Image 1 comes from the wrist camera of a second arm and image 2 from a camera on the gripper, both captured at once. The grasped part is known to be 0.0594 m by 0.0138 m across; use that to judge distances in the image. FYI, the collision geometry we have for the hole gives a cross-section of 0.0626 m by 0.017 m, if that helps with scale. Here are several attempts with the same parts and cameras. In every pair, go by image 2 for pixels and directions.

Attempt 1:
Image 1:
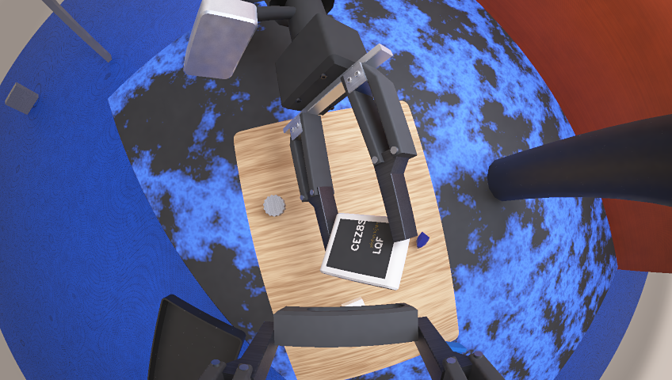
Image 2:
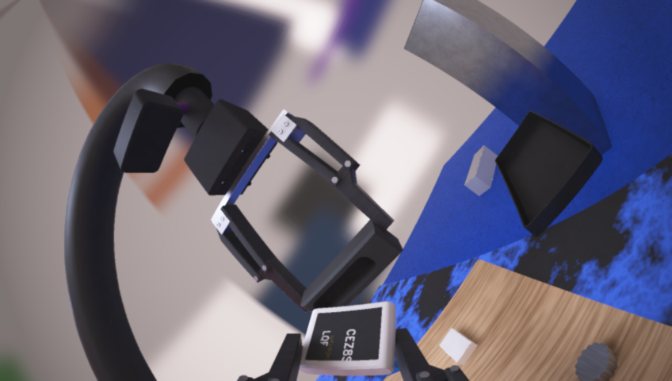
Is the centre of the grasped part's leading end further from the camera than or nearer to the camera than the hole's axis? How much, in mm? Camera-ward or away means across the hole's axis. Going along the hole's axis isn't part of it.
6.8 mm further

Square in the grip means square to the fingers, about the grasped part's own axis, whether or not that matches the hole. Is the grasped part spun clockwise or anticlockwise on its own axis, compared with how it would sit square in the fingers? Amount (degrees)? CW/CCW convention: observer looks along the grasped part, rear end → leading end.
20° anticlockwise

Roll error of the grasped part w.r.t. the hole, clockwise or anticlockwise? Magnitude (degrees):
31° clockwise

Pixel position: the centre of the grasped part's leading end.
(353, 310)

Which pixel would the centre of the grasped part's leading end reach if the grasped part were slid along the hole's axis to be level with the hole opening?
(352, 295)

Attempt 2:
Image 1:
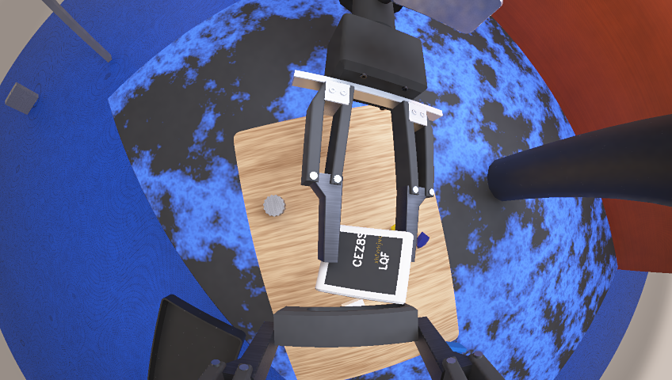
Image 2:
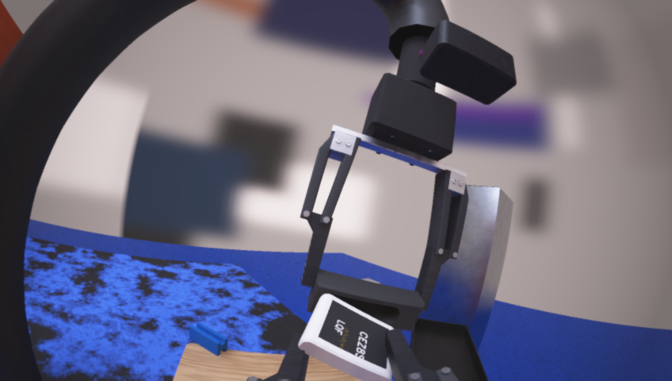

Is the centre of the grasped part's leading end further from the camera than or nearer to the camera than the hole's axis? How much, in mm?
0.6 mm further

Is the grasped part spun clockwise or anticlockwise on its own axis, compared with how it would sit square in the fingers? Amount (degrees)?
32° clockwise

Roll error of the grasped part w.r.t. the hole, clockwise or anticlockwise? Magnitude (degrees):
12° clockwise

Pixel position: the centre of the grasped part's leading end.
(357, 316)

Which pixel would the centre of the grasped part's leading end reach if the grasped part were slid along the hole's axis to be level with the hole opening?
(356, 311)

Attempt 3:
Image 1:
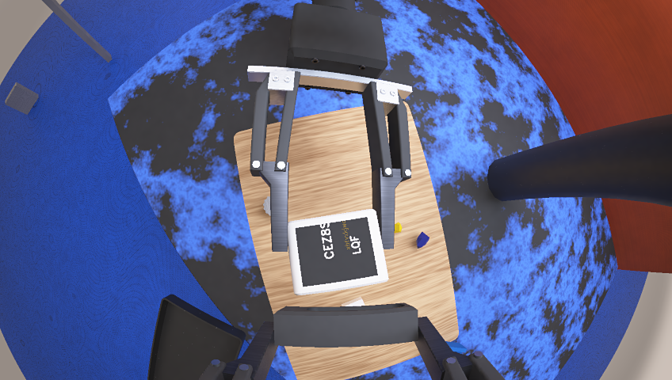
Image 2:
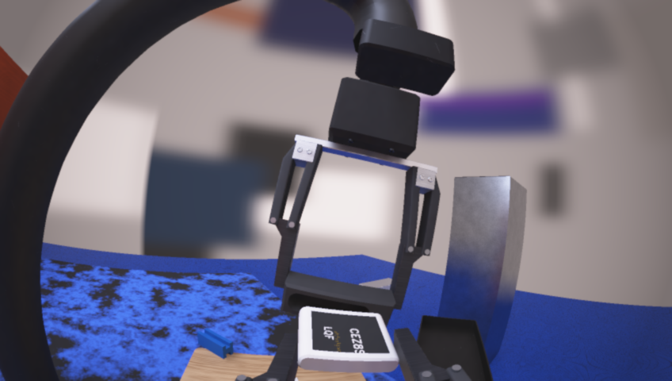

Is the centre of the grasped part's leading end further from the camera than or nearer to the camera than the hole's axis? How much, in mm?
2.8 mm nearer

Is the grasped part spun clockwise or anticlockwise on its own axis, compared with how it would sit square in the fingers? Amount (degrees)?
15° clockwise

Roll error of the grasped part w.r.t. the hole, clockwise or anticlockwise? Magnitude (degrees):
0°

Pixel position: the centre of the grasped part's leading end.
(341, 317)

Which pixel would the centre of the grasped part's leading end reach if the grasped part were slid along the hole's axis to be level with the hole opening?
(341, 306)

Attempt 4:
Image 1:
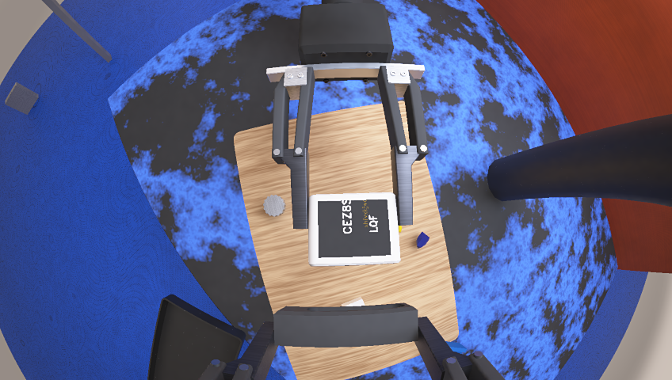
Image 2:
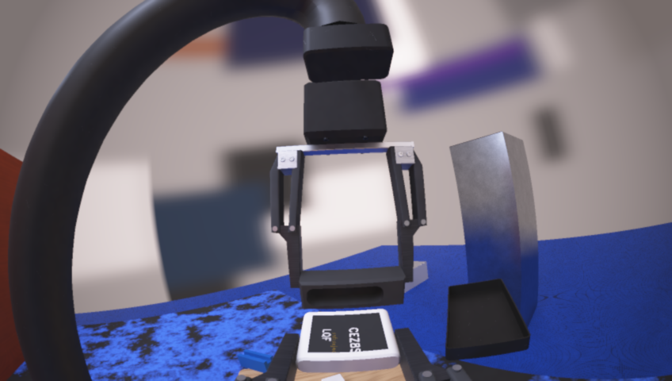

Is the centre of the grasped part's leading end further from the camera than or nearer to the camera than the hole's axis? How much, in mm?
0.0 mm

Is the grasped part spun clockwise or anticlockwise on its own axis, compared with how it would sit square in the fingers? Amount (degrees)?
0°

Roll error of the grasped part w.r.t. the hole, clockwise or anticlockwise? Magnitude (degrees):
0°

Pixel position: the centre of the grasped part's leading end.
(346, 317)

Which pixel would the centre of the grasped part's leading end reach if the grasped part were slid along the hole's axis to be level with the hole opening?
(344, 296)

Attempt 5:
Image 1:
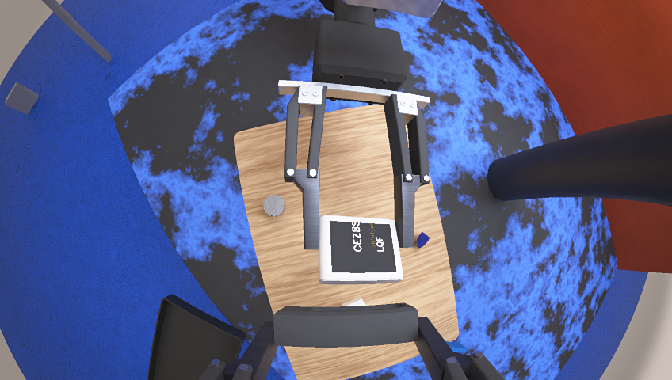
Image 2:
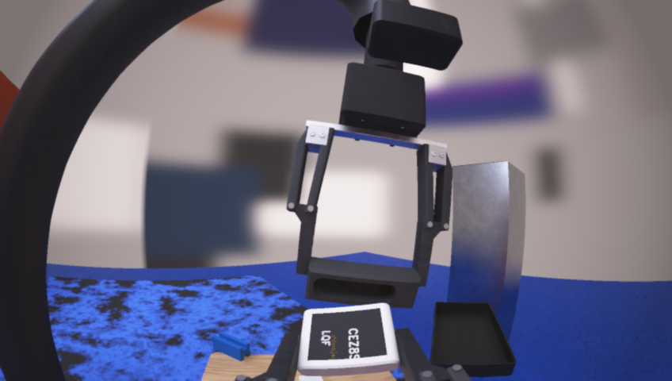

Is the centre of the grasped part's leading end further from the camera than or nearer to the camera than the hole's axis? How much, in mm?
6.1 mm further

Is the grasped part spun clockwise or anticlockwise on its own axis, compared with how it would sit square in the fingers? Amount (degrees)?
5° anticlockwise

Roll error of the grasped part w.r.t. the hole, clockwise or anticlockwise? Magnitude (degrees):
16° anticlockwise

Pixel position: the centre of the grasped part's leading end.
(346, 311)

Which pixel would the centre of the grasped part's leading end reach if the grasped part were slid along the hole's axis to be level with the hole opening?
(346, 299)
